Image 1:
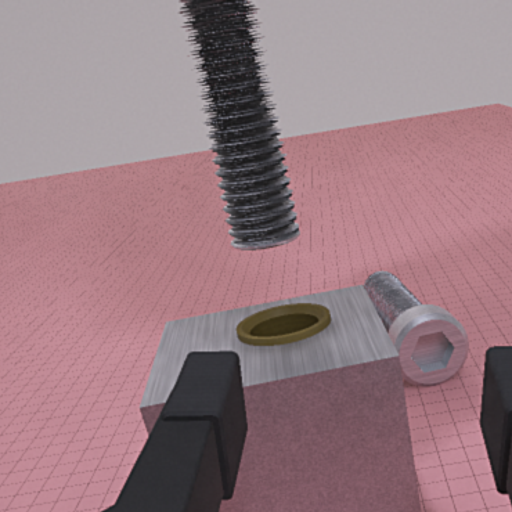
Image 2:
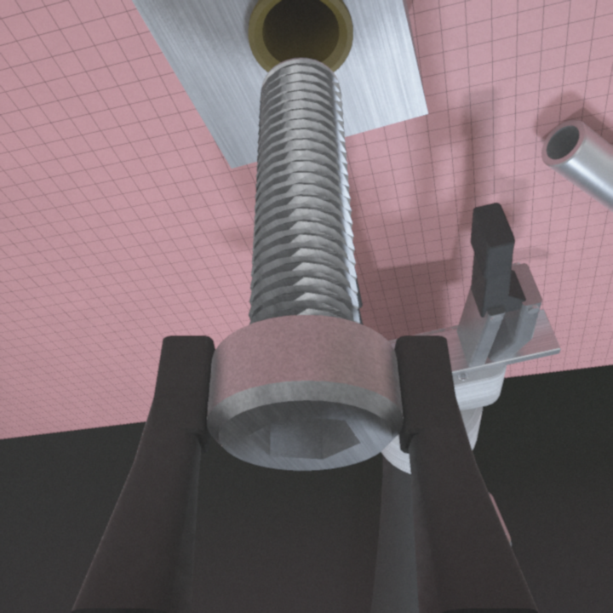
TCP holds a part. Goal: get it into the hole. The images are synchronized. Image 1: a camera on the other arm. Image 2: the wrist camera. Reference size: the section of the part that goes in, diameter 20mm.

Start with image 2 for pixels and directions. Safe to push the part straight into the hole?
Yes. It's lined up and straight, so slide it straight in.
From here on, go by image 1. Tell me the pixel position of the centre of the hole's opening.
[283, 320]
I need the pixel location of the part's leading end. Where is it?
[266, 240]
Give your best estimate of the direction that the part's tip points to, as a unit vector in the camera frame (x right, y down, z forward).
[0.14, 0.90, 0.42]
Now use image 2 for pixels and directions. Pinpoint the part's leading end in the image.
[300, 92]
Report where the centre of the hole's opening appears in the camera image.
[300, 37]
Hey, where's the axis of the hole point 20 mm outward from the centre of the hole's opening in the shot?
[300, 83]
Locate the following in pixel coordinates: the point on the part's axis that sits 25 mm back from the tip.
[301, 163]
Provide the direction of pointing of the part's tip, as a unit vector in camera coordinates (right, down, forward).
[-0.01, -0.81, 0.59]
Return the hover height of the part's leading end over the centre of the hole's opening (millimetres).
24
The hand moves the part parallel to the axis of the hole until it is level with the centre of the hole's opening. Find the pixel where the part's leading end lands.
[300, 37]
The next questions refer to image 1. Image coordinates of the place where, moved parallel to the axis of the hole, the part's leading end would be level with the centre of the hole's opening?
[283, 319]
